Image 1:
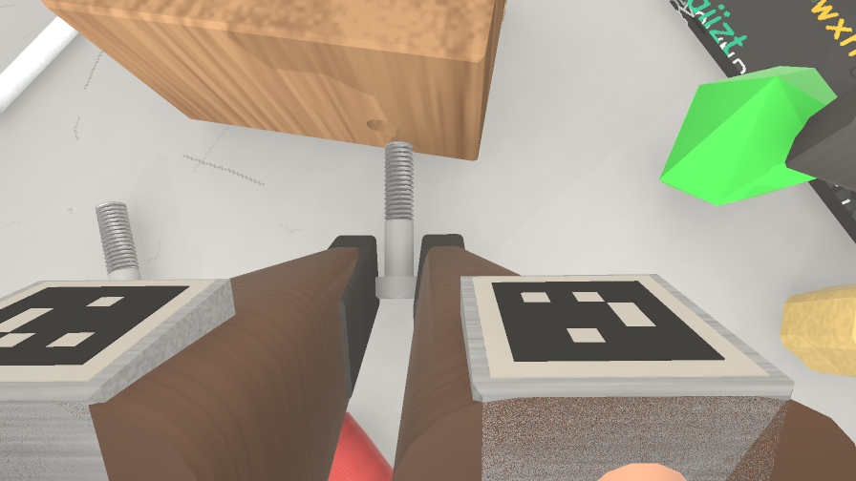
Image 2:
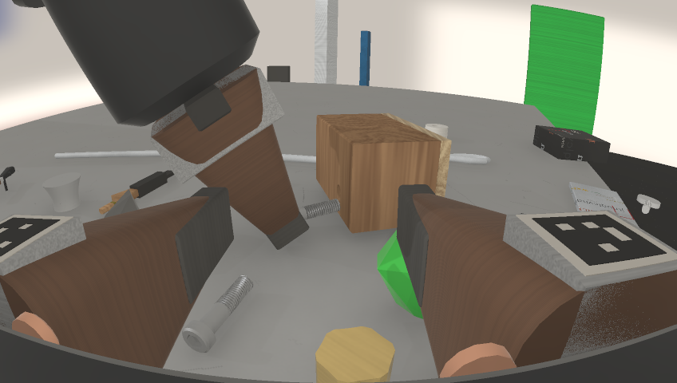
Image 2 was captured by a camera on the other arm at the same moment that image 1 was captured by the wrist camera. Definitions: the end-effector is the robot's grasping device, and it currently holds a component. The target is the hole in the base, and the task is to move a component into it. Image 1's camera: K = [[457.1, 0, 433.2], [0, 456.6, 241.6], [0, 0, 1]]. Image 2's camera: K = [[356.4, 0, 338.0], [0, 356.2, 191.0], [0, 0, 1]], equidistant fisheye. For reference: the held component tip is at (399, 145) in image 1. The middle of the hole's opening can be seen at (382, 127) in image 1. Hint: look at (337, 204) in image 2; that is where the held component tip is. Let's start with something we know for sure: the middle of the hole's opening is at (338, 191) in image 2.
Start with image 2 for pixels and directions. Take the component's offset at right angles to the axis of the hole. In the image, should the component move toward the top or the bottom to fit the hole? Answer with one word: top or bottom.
top
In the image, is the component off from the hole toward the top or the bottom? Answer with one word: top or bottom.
bottom
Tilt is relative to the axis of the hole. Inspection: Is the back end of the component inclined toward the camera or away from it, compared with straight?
The back end is inclined 8° toward the camera.
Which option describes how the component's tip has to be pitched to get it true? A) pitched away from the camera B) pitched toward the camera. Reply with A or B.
B
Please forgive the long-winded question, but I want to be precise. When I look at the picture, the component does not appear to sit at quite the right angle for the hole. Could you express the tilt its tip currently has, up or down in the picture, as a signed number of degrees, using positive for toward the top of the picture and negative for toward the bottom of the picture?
+8°
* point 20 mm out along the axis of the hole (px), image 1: (361, 225)
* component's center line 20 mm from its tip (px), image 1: (399, 241)
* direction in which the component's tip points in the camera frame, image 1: [-0.01, -0.99, 0.13]
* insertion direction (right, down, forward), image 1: [0.18, -0.97, 0.18]
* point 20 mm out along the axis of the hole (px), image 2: (294, 195)
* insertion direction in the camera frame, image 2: [0.96, -0.08, 0.26]
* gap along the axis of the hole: 1.2 mm
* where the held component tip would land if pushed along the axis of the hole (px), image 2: (340, 204)
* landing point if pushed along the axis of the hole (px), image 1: (400, 140)
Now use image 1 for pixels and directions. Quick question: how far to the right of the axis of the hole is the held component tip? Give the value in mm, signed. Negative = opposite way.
3.9
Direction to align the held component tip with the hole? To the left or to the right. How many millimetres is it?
3.9 mm left
